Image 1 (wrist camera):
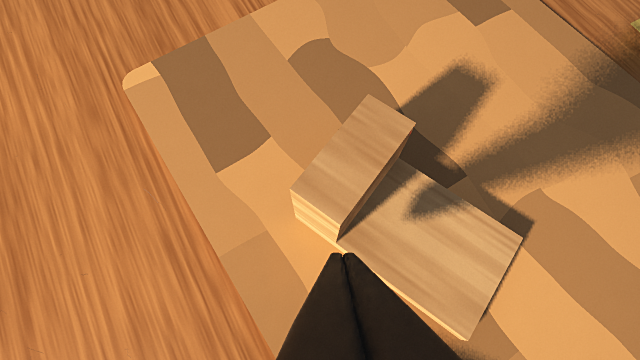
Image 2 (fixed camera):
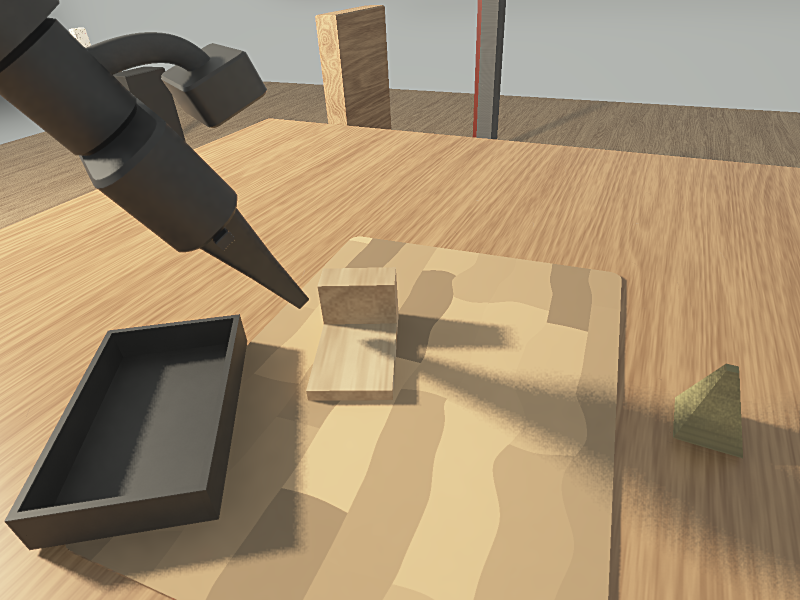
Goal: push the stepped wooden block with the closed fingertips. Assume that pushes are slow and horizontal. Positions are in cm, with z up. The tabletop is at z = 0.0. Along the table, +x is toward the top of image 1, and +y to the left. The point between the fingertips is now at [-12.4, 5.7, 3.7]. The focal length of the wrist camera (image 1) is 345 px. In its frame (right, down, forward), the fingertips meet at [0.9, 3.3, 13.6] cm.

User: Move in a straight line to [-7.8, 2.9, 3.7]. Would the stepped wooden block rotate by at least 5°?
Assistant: No.

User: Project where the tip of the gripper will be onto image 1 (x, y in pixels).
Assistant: [402, 159]

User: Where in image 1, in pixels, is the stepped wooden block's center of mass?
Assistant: [379, 199]

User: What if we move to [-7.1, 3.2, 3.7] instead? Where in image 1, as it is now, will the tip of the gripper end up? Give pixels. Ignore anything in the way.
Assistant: [394, 144]

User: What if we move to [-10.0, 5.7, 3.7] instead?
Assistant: [341, 205]

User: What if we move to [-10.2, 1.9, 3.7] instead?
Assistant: [430, 211]
